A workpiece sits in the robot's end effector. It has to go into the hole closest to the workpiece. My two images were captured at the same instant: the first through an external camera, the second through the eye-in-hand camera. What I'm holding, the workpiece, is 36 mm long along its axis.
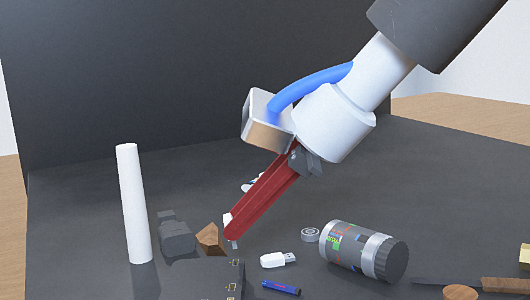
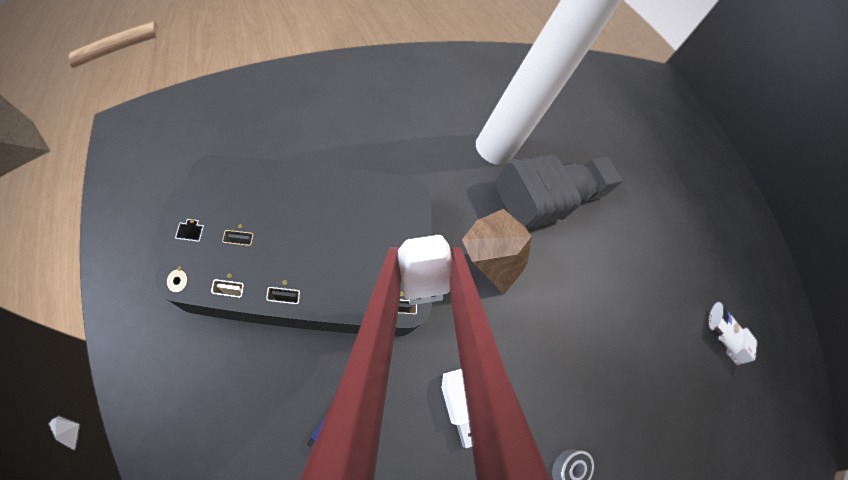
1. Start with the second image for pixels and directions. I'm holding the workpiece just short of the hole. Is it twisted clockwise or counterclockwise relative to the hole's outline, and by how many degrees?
Counterclockwise, 9 degrees.
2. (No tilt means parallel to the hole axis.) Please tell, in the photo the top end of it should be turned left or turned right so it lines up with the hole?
right
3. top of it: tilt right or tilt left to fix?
right
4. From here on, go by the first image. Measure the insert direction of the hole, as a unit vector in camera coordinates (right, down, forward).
[0.06, 0.96, 0.26]
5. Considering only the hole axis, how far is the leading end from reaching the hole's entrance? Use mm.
16 mm
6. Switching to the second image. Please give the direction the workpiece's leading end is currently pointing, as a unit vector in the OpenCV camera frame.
[0.00, 0.52, 0.85]
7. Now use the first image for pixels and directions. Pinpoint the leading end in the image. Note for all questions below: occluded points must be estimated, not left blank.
(234, 245)
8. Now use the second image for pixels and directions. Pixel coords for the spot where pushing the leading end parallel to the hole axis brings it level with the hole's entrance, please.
(415, 307)
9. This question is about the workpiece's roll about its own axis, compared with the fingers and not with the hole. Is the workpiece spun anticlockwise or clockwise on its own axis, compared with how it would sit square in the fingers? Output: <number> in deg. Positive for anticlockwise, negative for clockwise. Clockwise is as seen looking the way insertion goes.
10
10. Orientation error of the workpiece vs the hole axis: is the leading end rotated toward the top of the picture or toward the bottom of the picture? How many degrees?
6° down
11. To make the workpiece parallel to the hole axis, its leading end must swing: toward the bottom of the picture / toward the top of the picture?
up
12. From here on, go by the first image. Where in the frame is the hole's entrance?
(235, 262)
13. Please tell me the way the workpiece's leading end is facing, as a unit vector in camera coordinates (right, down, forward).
[0.17, 0.86, 0.48]
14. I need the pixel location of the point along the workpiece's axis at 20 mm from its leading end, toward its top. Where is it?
(230, 229)
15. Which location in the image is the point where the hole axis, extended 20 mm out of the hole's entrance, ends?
(233, 243)
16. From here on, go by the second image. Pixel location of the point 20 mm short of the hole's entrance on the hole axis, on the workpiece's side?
(411, 293)
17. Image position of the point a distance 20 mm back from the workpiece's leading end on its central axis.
(425, 273)
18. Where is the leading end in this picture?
(425, 297)
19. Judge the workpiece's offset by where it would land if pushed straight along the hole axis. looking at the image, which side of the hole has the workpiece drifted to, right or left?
right
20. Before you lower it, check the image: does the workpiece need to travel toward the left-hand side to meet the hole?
Yes
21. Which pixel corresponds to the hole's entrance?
(401, 306)
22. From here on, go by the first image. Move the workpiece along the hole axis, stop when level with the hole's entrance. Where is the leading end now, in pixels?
(235, 259)
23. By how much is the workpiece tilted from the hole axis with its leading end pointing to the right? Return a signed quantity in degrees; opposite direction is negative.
8
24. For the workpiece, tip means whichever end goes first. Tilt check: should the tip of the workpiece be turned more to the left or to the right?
left
